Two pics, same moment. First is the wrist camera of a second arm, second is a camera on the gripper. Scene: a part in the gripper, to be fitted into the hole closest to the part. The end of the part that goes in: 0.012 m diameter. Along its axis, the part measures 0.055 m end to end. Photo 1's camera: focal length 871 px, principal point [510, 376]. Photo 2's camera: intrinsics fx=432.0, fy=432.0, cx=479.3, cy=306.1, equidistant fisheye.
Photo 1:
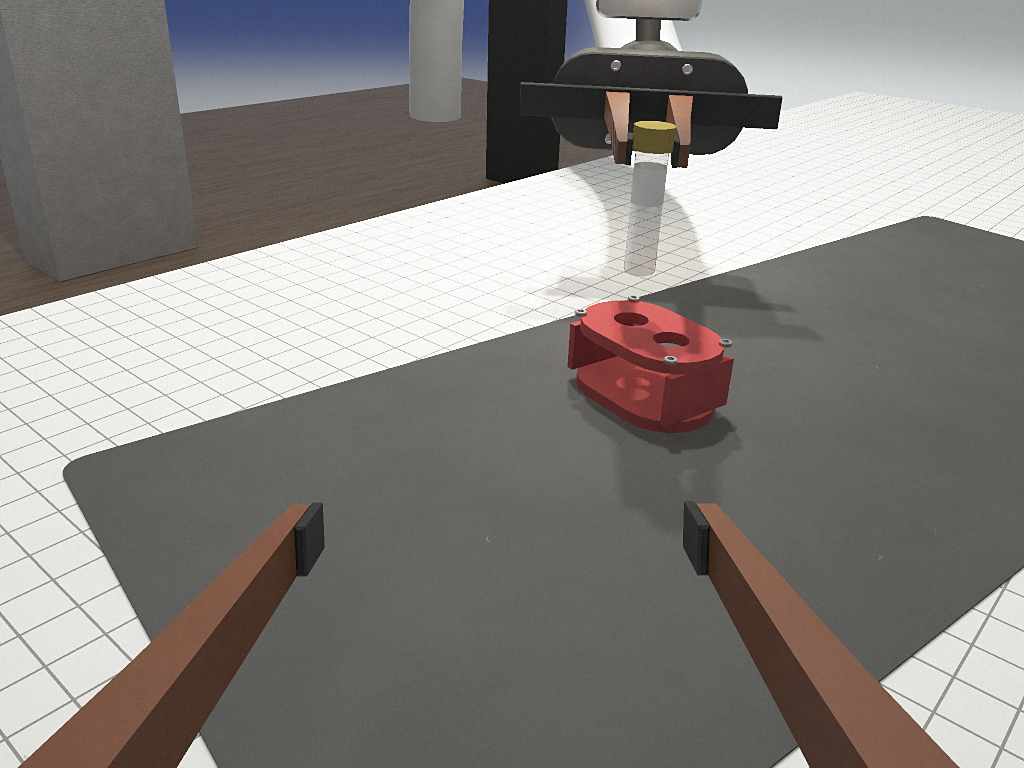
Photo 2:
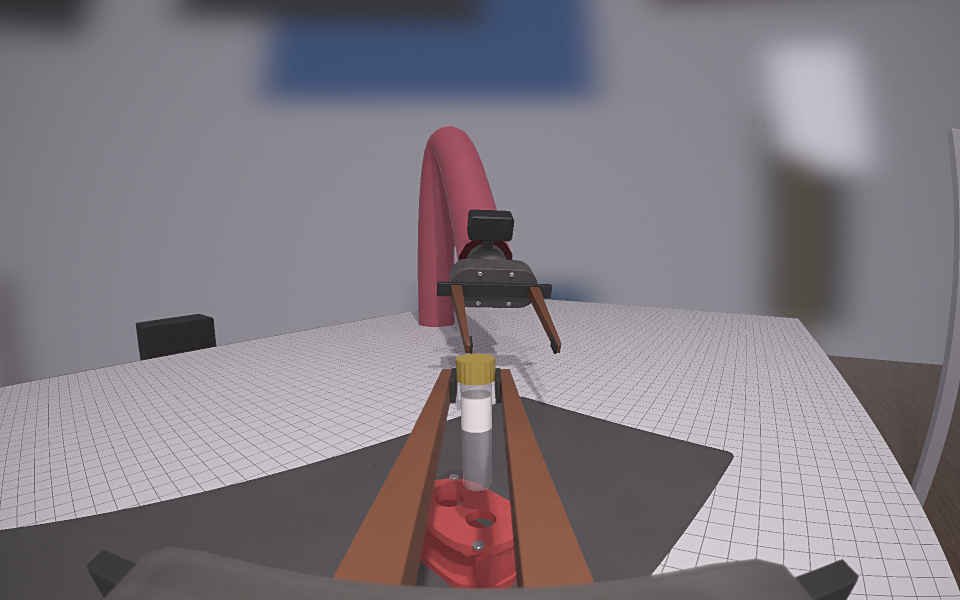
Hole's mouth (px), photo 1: [631, 319]
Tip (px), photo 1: [639, 271]
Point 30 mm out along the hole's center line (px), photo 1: [638, 245]
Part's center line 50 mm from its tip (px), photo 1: [653, 139]
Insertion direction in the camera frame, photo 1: [-0.03, 0.89, 0.46]
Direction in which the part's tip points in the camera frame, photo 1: [-0.04, 0.89, 0.46]
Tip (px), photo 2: [477, 484]
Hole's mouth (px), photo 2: [480, 519]
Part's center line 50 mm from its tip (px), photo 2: [475, 370]
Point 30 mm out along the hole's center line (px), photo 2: [480, 460]
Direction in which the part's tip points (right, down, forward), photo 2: [0.01, 0.99, 0.13]
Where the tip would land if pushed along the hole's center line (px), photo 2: [478, 521]
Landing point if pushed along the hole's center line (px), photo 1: [634, 317]
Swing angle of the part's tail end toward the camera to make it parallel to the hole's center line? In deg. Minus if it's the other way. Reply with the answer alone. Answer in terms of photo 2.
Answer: 0
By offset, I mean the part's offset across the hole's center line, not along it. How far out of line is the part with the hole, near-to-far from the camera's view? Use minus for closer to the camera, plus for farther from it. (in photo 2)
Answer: -1.6 mm
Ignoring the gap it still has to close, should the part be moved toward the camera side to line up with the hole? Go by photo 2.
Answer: No
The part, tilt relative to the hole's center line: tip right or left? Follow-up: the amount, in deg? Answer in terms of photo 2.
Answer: 0 deg
